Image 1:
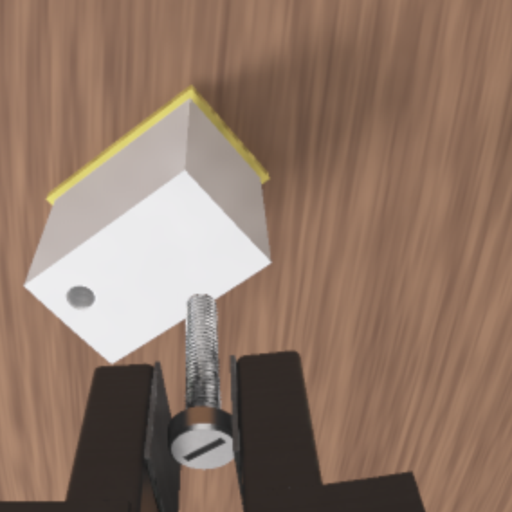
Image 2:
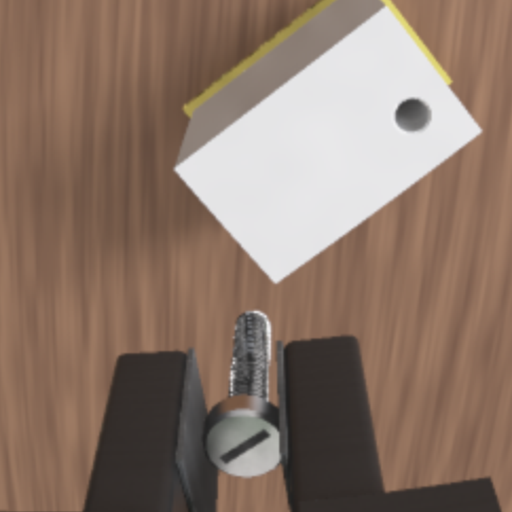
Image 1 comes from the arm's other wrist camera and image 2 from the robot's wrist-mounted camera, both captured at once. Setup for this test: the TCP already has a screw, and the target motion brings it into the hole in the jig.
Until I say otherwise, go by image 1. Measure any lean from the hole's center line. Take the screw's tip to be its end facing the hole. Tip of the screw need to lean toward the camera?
No
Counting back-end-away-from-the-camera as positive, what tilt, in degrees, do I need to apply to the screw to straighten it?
-2.1 degrees
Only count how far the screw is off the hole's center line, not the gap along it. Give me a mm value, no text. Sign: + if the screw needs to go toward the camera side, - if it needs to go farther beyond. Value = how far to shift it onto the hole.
-31.7
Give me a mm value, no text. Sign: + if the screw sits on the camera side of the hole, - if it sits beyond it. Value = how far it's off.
31.7
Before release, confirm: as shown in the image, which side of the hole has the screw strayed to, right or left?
Right
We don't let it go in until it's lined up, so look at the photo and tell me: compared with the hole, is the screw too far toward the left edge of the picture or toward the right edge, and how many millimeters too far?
Toward the right edge, 26.2 mm
